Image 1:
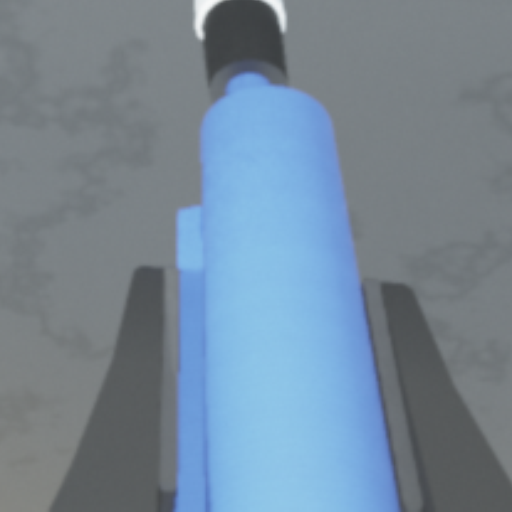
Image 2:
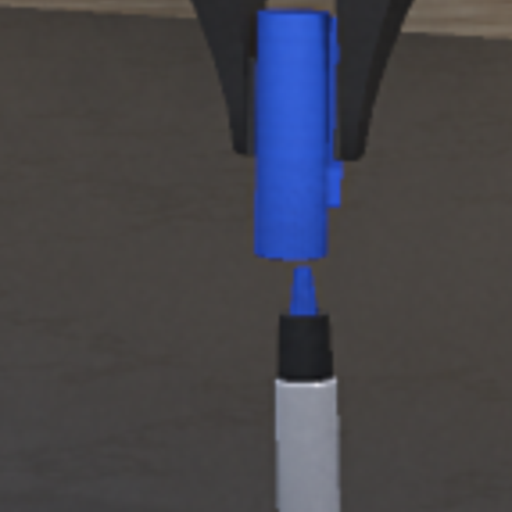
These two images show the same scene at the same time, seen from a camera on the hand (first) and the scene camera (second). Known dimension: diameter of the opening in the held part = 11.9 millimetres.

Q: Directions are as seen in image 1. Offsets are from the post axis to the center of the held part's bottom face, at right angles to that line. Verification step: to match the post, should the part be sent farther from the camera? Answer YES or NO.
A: YES
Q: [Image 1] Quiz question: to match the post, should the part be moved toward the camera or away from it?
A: Away from it
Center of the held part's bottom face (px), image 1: (266, 131)
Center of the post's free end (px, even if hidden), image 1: (255, 141)
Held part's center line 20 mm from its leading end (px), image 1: (281, 295)
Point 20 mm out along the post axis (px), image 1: (273, 291)
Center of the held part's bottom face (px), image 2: (290, 254)
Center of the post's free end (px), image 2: (302, 268)
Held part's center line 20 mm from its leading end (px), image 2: (292, 152)
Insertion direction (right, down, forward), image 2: [0.04, 0.99, 0.12]
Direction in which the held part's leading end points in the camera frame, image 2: [0.00, 1.00, 0.10]
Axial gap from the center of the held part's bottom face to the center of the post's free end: 0.0036 m
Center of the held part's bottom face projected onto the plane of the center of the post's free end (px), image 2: (291, 273)
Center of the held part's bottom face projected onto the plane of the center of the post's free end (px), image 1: (262, 108)
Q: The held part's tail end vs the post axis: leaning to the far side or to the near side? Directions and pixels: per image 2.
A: Far side
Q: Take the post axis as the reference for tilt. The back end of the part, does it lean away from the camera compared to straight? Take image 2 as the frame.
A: Yes
